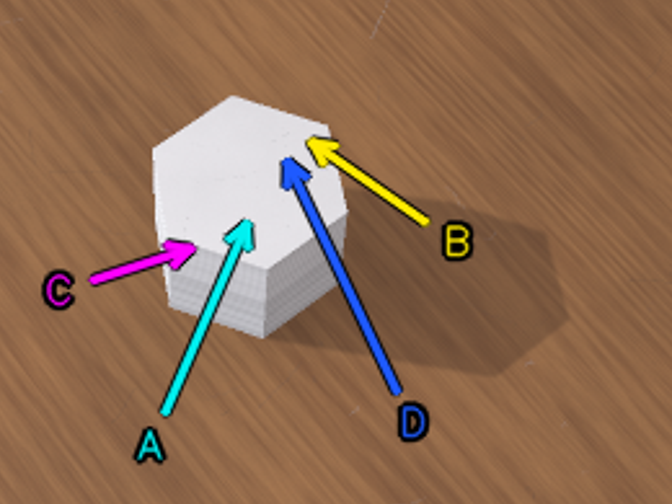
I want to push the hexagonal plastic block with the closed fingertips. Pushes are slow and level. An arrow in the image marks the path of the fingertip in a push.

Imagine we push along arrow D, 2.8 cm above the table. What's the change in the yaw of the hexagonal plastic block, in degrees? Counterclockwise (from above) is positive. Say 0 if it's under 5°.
41
